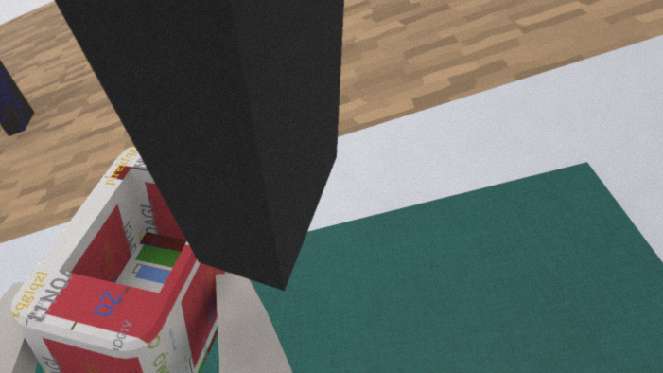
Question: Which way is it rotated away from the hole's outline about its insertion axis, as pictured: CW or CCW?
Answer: CW

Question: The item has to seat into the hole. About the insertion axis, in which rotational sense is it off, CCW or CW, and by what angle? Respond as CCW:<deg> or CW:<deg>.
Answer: CW:6

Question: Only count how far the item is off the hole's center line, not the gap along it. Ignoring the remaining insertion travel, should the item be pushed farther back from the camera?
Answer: Yes.

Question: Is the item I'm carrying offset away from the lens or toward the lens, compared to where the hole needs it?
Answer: It's offset toward the lens.

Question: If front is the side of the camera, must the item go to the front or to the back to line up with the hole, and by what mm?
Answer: To the back, 11.4 mm.

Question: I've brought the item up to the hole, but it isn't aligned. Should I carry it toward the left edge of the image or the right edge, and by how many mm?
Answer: The left edge, 28.6 mm

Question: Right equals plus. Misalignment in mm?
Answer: 28.6 mm

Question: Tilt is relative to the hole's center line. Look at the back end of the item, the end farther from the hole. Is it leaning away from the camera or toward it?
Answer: Toward it

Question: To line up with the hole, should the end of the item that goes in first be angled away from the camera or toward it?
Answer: toward

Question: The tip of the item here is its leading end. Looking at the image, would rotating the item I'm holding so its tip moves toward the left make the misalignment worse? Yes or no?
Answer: No

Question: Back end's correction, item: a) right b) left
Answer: a
